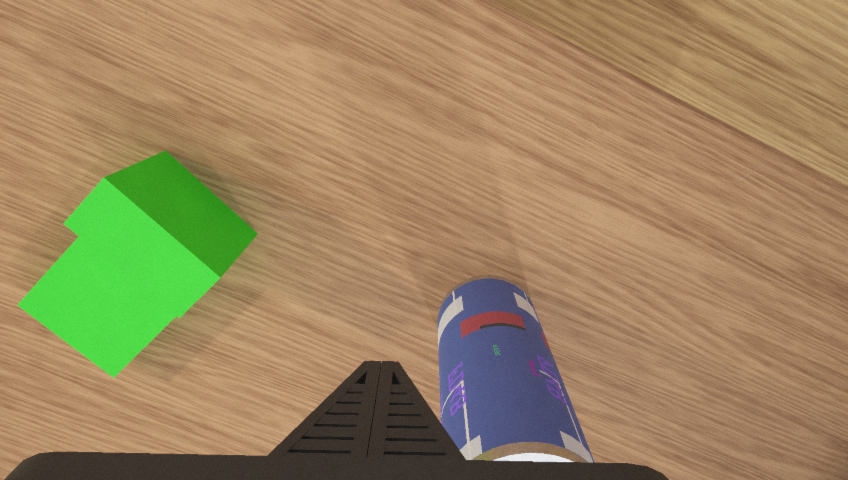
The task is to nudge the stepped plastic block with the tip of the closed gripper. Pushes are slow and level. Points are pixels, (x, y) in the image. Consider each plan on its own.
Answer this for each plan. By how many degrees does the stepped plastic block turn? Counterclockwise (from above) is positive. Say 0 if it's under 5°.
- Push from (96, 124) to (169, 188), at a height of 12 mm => -21
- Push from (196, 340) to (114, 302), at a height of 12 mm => -30
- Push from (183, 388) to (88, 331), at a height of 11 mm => -22
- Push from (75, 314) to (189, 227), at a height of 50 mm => 0
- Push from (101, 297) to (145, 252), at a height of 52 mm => 0
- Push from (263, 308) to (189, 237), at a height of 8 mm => 23
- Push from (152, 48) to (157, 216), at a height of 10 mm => 0
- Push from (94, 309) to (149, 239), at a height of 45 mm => 0
